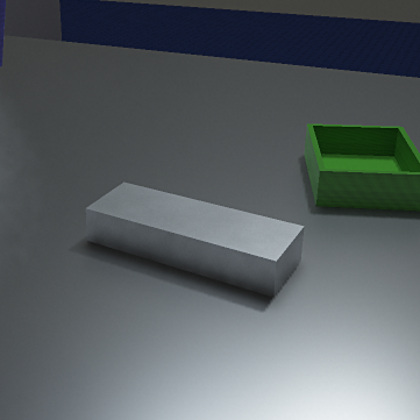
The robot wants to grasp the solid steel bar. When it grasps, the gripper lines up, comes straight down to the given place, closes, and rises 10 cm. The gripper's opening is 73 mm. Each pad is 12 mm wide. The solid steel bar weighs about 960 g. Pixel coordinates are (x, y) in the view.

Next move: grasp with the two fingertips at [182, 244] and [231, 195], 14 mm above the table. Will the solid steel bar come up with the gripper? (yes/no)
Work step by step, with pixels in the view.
Way in: a finger hits the solid steel bar at [175, 230].
Answer: no
